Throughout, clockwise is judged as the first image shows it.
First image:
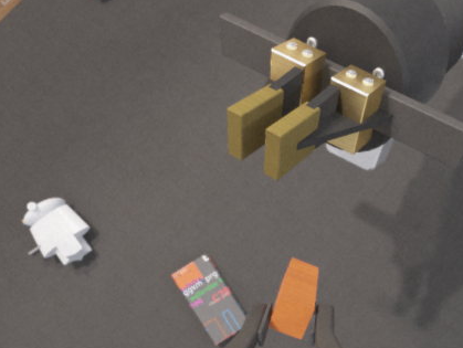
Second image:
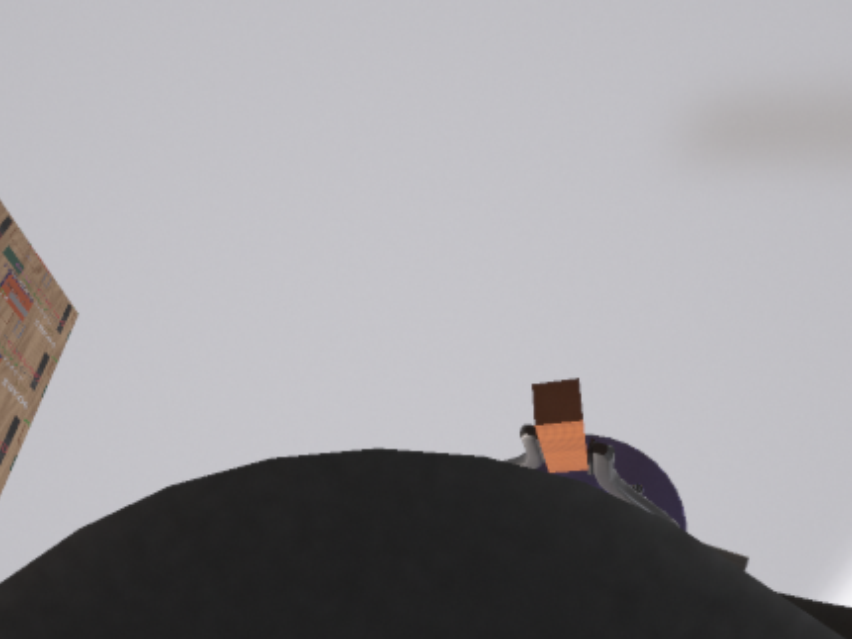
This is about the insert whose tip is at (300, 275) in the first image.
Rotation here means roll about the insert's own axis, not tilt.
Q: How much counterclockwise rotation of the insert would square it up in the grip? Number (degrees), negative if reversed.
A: 23
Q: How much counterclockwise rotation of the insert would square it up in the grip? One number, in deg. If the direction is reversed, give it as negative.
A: 23
